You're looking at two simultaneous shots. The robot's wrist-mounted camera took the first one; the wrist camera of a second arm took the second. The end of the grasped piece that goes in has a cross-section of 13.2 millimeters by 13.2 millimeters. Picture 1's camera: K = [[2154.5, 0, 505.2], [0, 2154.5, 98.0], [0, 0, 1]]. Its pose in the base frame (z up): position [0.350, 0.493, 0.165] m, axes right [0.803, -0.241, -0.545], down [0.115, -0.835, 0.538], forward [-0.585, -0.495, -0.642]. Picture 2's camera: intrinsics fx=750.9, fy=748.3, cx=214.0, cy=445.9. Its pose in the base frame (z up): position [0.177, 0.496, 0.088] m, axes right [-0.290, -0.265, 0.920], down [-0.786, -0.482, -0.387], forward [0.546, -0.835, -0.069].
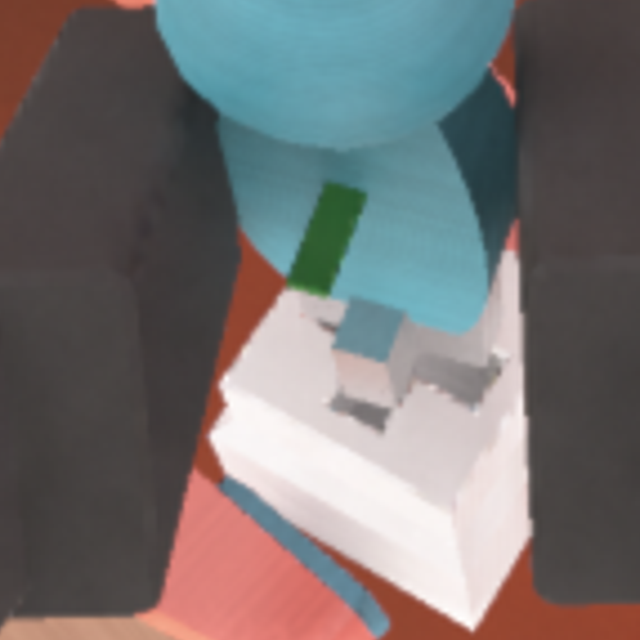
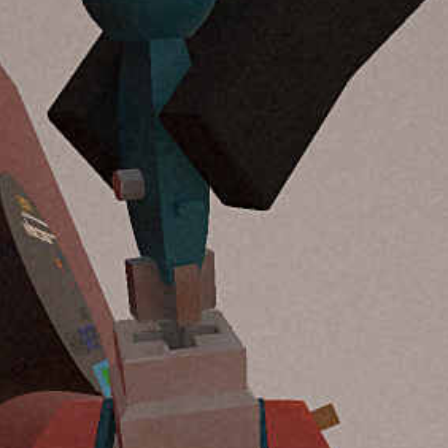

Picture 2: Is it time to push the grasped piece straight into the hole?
Not yet. Roll the grasped piece 13° clockwise, as seen from its rear end. Then guide it straight in.
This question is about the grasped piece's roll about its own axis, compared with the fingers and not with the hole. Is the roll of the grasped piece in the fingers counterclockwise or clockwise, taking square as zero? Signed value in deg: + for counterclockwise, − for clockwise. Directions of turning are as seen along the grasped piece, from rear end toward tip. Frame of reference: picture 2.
-19
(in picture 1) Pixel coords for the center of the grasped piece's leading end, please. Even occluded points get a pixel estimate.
(403, 318)
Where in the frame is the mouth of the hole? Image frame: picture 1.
(405, 335)
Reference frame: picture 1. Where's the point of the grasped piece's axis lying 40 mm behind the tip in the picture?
(345, 21)
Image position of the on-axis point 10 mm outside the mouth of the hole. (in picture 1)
(394, 278)
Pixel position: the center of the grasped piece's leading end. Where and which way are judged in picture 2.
(173, 312)
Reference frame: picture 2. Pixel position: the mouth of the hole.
(175, 332)
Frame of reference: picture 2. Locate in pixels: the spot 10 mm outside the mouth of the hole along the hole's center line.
(170, 271)
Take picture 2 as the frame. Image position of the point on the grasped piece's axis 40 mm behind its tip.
(151, 22)
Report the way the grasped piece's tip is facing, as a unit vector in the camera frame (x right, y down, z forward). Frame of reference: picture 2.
[0.05, 0.87, 0.49]
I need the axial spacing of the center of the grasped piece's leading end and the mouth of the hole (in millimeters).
3.3 mm
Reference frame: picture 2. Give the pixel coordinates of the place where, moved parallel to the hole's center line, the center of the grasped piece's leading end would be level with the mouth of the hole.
(175, 332)
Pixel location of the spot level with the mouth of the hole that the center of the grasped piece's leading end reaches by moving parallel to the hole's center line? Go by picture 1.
(406, 336)
